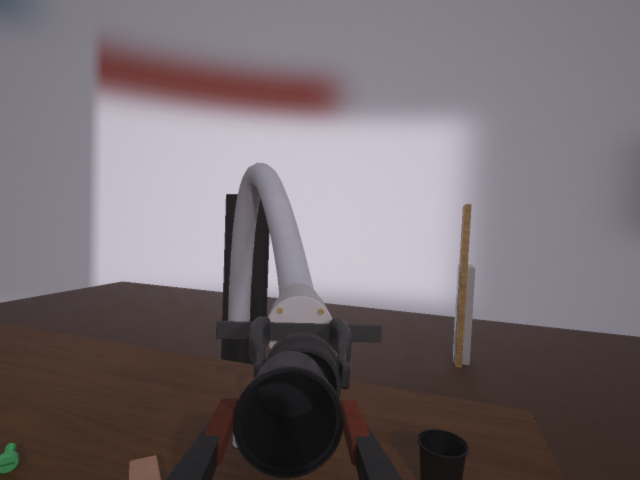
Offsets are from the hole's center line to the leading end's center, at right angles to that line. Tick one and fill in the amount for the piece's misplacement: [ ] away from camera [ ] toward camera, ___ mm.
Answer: Toward camera, 5.2 mm
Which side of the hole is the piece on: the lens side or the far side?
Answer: the lens side
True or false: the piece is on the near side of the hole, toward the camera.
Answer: True
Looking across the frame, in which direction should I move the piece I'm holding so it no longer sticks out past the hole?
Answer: To the right.
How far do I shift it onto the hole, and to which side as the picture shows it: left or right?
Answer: 6.0 mm to the right
